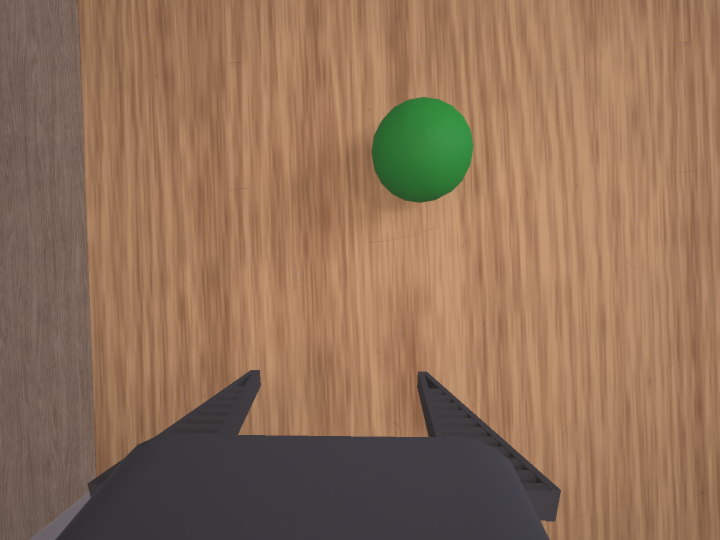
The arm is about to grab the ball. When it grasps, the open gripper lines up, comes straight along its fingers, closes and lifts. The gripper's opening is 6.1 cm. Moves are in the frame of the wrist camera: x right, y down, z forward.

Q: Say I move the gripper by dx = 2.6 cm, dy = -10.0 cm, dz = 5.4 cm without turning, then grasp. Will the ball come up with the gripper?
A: No.
